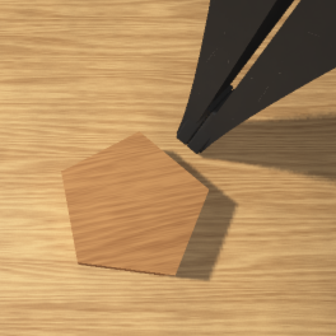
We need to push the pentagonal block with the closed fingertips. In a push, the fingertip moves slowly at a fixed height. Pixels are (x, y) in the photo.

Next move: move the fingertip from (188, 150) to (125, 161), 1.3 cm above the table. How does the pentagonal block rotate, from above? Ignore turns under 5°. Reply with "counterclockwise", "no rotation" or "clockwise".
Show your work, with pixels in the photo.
In the photo, it goes mostly left.
The center of mass is at (129, 208).
The push's line passes above the center of mass.
Pushing left, above the center of mass, turns it counterclockwise.
Answer: counterclockwise
